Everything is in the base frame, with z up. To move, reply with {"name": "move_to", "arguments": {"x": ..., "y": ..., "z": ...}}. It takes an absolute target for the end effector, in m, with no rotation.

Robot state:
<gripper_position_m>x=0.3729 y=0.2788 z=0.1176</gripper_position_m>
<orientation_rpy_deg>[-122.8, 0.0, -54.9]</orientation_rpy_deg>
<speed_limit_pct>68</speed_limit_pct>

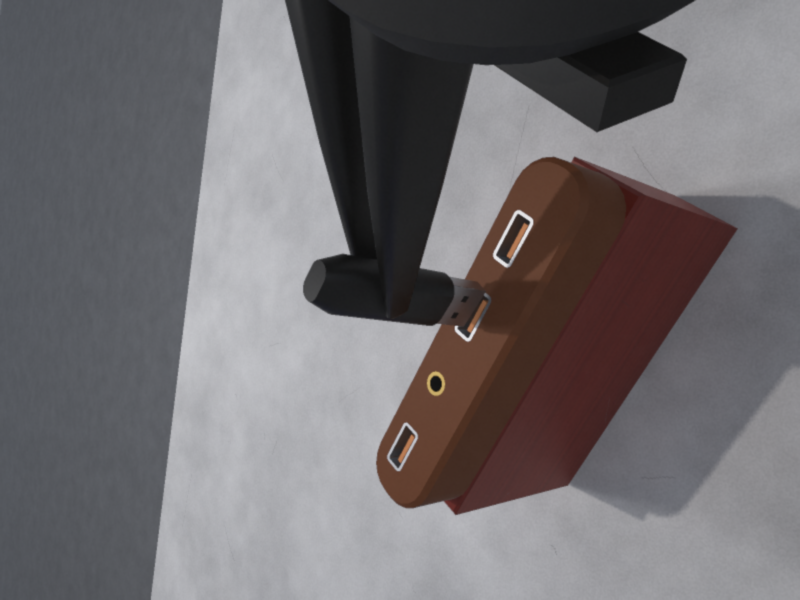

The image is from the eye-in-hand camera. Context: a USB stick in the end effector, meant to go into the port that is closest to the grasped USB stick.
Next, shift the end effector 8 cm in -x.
{"name": "move_to", "arguments": {"x": 0.2929, "y": 0.2788, "z": 0.1176}}
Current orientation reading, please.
[-122.8, 0.0, -54.9]
